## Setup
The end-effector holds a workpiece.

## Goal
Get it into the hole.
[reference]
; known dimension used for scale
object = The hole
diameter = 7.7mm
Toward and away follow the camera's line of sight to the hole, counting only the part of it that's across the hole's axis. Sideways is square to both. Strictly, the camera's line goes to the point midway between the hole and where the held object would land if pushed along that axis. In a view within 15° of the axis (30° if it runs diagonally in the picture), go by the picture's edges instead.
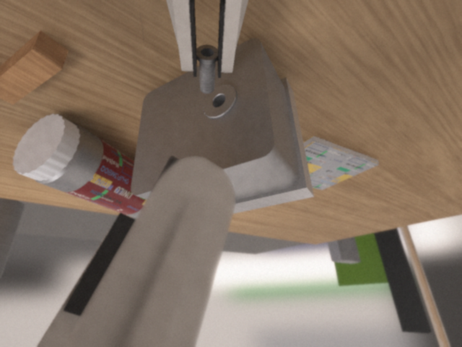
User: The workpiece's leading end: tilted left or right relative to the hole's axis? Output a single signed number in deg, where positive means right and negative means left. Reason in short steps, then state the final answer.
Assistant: Leading end at (207, 88)
10 mm back along its center line: (207, 71)
If it were straight, that would be at (194, 74)
The difference has a component of 11.2 px right
At about 2.28 px/mm, that's 11.2 / 2.28 = 4.9 mm
Its tail end leans asin(4.9 / 10) = 29° that way, so its leading end points left
Answer: -29
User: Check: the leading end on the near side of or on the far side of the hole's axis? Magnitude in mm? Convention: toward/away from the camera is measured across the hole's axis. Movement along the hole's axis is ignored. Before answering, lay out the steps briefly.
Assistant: Leading end at (207, 88), hole at (218, 100)
Gap along the axis ≈ 10.4 mm
Pushed straight in, it lands at (218, 100)
Its miss has a component of 0.3 px to the near side
Scale that way ≈ 1.28 px/mm
Offset = 0.3 / 1.28 = 0.2 mm
Answer: Near side, 0.2 mm
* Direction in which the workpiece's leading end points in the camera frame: [-0.08, 0.45, 0.89]
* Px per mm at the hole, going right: 2.0
